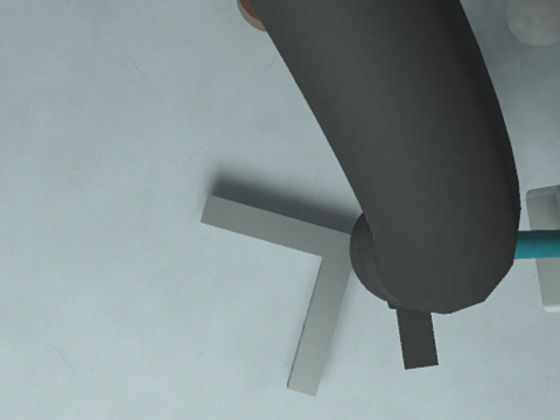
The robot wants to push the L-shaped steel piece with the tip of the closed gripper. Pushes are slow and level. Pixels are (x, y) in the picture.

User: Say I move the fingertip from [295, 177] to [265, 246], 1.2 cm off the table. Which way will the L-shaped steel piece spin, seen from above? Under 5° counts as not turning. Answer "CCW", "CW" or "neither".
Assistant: CCW
